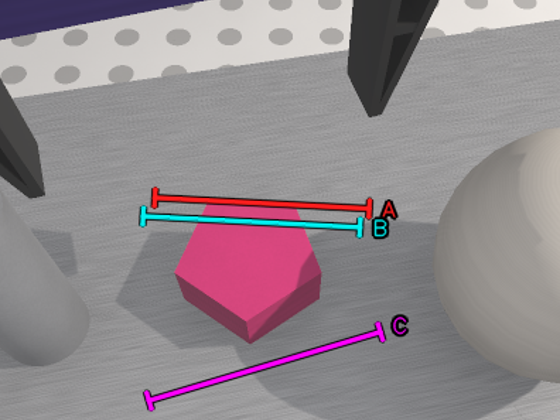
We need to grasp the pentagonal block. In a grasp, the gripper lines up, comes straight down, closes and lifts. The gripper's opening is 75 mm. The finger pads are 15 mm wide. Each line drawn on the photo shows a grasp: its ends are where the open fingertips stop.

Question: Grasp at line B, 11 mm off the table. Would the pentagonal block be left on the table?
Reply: No
